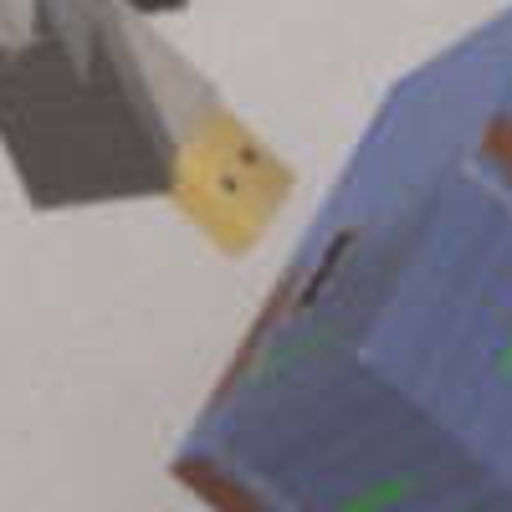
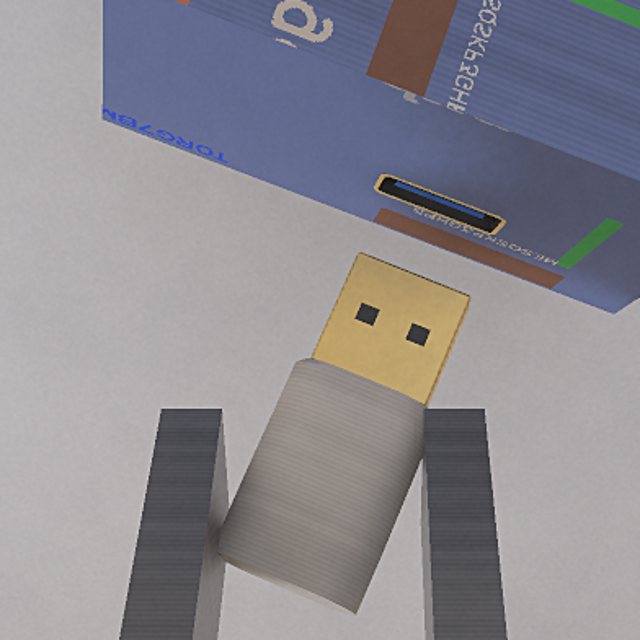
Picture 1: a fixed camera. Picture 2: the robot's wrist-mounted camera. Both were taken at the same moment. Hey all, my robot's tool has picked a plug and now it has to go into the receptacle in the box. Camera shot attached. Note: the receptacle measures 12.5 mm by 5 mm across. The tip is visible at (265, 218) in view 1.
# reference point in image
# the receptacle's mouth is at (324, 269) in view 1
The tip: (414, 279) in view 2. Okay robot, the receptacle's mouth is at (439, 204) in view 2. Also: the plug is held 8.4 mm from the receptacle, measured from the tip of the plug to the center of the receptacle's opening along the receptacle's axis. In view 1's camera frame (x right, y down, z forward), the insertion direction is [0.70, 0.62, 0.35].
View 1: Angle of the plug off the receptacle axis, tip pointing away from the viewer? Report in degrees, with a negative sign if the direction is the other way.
-3
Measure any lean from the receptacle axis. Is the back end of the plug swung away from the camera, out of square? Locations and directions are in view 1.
Yes
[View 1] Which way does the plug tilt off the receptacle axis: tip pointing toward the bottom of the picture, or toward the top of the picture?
Down
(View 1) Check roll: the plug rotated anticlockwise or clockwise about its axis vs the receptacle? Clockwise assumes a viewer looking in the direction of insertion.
Anticlockwise
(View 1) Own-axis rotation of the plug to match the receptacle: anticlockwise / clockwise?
Clockwise
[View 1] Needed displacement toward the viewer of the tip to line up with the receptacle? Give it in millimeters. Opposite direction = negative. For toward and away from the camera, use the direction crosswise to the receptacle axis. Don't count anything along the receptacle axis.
-0.1
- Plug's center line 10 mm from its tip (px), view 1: (195, 152)
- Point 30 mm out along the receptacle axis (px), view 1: (107, 83)
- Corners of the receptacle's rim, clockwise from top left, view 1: (335, 236), (362, 220), (313, 303), (287, 319)
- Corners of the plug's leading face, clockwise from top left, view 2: (358, 250), (472, 295), (469, 308), (358, 264)
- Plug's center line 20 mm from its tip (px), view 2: (334, 464)
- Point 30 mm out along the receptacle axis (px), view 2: (342, 486)
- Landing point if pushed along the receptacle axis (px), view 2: (440, 204)
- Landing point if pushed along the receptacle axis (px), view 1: (325, 269)
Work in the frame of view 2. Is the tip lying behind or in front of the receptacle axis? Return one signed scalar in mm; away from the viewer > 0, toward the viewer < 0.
-0.1
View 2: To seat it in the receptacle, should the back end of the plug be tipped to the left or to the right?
right
